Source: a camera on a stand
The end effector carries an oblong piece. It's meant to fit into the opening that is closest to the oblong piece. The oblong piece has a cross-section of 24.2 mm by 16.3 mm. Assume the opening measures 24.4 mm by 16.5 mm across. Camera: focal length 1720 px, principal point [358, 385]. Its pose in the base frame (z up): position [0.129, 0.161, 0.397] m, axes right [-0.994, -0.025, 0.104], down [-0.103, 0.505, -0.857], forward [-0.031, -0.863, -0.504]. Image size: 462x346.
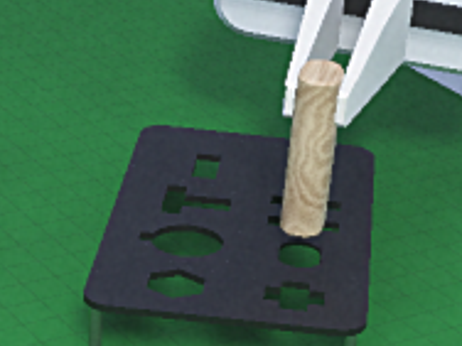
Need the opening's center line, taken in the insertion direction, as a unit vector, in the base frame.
[0.00, 0.00, -1.00]

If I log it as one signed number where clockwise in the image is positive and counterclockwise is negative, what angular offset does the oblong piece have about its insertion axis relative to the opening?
7.2°

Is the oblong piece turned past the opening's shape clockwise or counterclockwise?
clockwise

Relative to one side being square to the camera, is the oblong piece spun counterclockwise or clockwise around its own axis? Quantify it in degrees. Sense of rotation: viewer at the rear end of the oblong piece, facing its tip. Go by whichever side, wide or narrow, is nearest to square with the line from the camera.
7.2° clockwise

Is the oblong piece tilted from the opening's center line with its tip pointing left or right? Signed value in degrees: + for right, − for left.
-1.4

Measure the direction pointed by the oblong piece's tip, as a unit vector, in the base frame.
[0.03, -0.03, -1.00]
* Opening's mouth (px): [299, 252]
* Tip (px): [302, 224]
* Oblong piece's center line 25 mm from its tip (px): [309, 167]
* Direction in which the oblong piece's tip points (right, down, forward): [-0.13, 0.84, 0.53]
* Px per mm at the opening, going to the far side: 1.1
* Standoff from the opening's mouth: 12.1 mm
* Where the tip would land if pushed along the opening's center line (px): [299, 252]
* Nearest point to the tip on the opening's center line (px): [302, 224]
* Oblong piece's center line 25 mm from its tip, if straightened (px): [308, 166]
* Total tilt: 2.1°
